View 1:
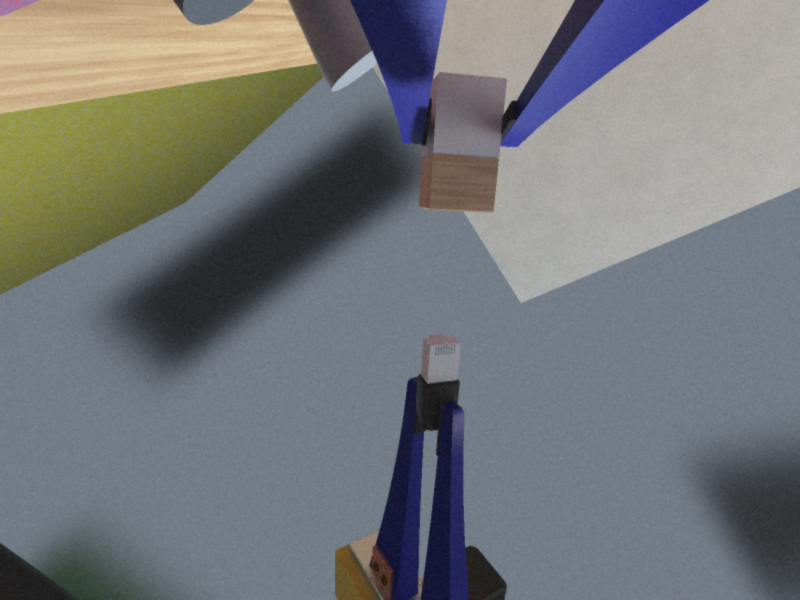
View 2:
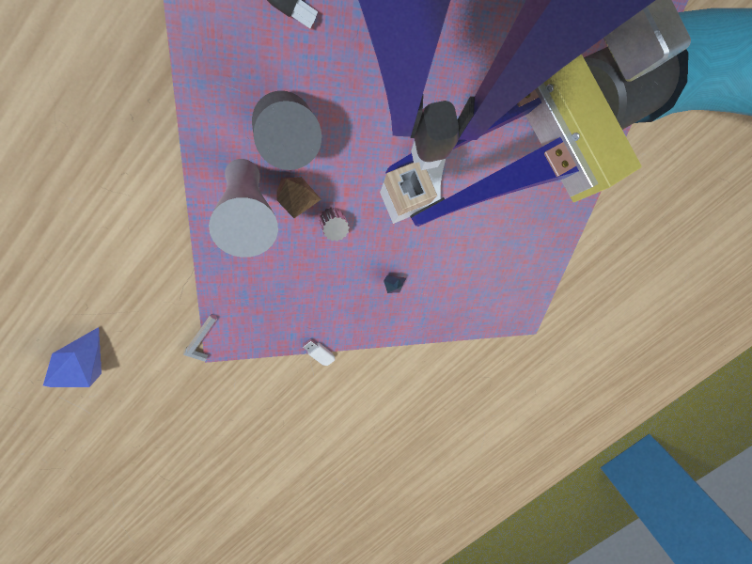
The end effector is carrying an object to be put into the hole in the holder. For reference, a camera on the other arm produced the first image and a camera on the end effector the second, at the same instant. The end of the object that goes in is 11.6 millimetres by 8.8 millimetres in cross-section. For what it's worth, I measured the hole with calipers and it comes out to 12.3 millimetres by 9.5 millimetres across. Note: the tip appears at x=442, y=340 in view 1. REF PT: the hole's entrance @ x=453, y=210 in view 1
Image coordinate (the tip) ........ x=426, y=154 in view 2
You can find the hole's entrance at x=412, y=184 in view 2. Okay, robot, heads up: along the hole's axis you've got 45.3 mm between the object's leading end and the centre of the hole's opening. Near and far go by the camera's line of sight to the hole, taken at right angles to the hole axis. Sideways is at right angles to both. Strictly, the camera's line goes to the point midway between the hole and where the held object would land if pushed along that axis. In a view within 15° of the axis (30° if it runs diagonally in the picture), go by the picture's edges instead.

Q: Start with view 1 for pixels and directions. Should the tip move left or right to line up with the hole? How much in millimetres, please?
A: 0 mm
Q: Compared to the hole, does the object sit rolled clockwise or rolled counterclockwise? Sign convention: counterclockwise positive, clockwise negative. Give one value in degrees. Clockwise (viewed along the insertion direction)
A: -11
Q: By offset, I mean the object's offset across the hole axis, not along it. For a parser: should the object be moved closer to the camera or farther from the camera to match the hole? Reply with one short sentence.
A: It should be moved closer to the camera.
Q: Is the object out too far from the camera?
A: Yes
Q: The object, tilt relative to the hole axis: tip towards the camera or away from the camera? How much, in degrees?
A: Towards, 5 deg
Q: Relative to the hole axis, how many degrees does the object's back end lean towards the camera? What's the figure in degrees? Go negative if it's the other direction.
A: -5
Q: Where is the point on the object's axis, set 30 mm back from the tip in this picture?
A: x=435, y=413
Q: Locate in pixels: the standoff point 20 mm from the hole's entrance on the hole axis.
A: x=449, y=271
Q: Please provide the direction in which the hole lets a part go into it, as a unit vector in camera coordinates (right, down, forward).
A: [0.05, -0.97, -0.23]
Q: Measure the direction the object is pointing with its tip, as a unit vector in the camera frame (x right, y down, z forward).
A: [0.05, -0.95, -0.31]
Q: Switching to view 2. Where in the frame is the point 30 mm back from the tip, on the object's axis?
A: x=439, y=125
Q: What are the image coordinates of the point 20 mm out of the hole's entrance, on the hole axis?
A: x=420, y=171
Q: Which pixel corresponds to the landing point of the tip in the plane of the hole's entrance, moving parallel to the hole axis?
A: x=407, y=186
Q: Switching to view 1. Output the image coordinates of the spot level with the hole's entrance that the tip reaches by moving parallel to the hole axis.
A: x=452, y=210
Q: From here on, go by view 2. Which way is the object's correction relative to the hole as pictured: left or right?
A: Right
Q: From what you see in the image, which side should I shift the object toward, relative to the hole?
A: The right
